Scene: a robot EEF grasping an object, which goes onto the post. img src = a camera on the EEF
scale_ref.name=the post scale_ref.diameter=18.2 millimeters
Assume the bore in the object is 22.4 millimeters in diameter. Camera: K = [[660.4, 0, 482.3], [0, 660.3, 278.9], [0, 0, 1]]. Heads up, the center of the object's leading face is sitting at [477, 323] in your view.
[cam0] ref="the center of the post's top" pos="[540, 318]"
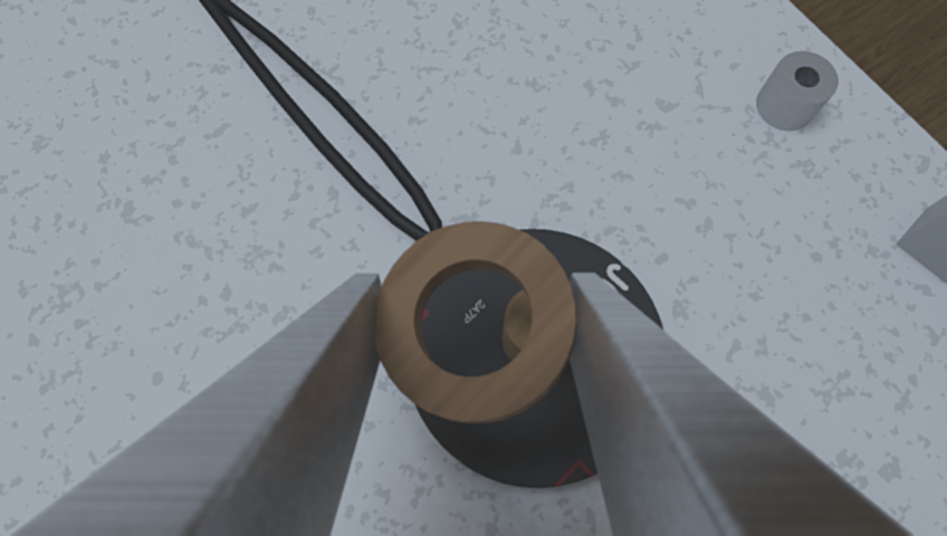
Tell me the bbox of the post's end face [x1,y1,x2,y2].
[509, 289, 571, 349]

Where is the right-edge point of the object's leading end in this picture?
[575, 320]

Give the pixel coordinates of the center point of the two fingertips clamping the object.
[475, 311]

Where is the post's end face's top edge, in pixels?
[539, 288]

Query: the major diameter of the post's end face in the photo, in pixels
63 px

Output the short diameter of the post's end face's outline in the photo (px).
60 px

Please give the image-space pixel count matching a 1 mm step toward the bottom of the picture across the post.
3.8

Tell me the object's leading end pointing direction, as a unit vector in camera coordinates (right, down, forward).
[0.15, 0.27, 0.95]

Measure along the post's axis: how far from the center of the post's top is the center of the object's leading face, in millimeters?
36 mm

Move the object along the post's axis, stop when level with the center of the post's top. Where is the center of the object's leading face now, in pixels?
[478, 361]

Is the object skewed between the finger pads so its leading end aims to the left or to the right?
right

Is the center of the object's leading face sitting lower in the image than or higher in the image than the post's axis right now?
lower

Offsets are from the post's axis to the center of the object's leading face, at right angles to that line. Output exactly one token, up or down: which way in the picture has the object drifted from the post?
down

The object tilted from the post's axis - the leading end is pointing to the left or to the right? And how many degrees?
right, 9°

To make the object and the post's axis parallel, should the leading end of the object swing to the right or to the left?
left

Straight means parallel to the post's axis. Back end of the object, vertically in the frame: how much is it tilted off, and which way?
3°, down

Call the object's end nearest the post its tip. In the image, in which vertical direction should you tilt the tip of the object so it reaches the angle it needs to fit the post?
Down

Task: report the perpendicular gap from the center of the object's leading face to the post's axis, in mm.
19 mm
